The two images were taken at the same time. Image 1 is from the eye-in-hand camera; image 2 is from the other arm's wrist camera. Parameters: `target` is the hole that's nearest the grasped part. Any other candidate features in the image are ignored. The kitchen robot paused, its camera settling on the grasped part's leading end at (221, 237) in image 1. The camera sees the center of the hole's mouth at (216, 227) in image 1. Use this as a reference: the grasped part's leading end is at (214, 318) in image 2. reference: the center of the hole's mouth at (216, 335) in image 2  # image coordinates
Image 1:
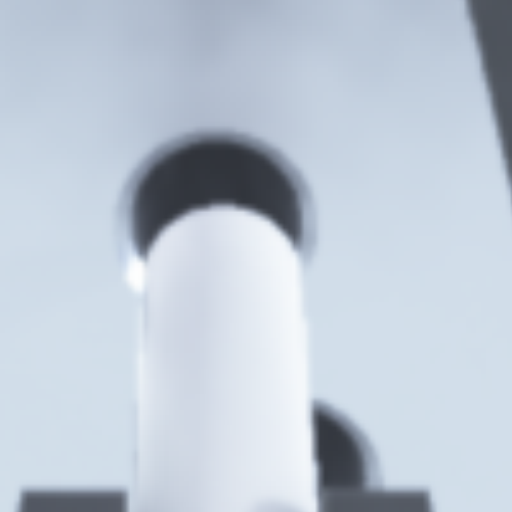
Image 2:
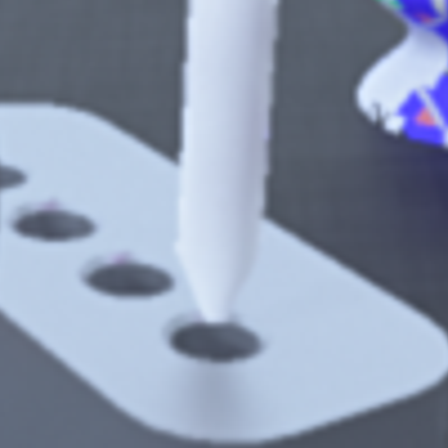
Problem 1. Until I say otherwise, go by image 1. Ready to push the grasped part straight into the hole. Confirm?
Yes. It's lined up and straight, so slide it straight in.
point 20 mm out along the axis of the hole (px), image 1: (215, 352)
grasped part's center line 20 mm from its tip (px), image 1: (222, 364)
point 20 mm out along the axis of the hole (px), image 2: (227, 154)
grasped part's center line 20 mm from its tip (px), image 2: (225, 136)
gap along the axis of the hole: 0.20 cm
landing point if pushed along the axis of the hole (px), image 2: (213, 335)
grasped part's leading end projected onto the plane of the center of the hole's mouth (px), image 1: (221, 226)
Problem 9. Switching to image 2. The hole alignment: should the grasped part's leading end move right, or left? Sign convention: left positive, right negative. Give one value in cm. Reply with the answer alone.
-0.03
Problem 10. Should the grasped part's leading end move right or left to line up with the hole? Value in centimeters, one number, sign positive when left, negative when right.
-0.03
